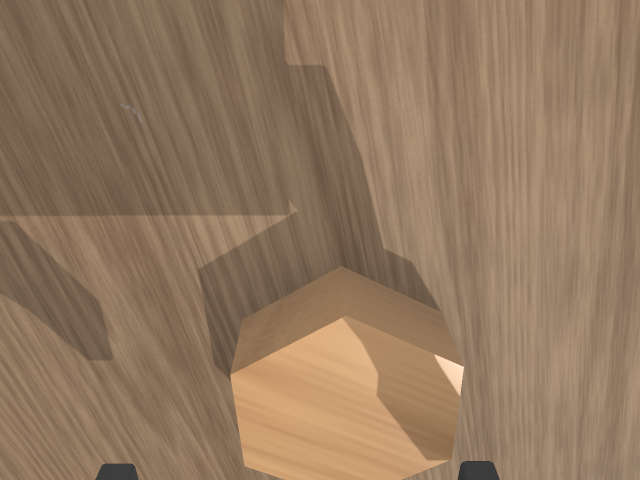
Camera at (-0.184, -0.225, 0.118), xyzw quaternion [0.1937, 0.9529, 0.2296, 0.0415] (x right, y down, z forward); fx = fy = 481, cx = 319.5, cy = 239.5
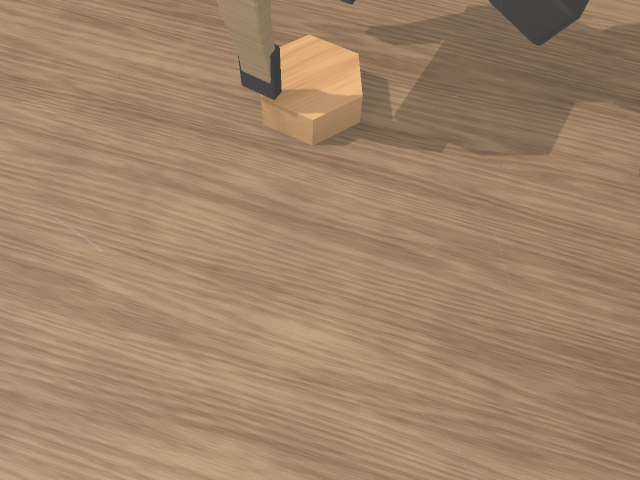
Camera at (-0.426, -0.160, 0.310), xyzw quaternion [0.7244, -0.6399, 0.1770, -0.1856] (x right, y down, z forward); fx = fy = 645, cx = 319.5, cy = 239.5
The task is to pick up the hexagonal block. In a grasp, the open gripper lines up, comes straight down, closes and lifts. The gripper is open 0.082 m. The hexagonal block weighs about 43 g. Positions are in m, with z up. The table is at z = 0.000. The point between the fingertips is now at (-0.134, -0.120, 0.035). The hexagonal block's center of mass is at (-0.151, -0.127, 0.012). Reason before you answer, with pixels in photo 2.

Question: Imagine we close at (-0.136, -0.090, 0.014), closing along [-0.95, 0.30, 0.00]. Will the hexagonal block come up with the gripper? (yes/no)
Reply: Open fingertips: (222, 107) and (283, 20)
Their height above the table: 0.014 m
Way in: clear.
The fingers overlap it by 0.009 m from their tips.
They only catch its edge, so the first finger pushes it aside.
Answer: no
